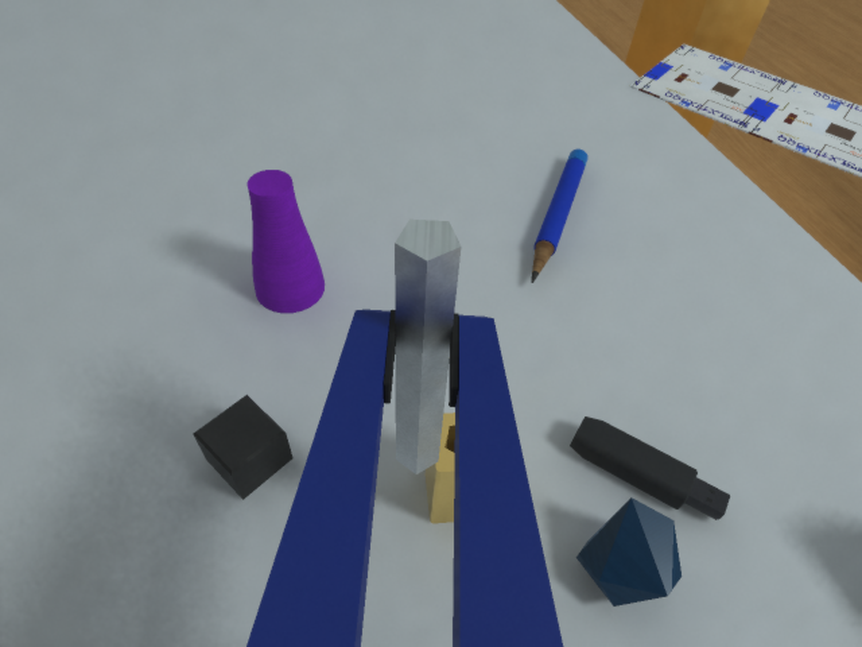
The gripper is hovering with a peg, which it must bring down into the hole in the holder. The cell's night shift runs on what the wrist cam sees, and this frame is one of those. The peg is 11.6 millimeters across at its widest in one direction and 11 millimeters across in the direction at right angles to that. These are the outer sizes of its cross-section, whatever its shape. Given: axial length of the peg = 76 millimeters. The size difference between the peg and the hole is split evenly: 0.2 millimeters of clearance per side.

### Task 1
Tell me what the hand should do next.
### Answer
Twist the peg 8° counterclockwise, as seen from its top. Move the peg 13 mm right and 10 mm away from the camera. Then guide it straight in.
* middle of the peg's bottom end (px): (417, 454)
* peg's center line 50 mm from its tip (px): (423, 335)
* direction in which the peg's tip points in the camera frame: [-0.04, 0.67, 0.74]
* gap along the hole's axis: 7 mm
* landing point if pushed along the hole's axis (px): (416, 465)
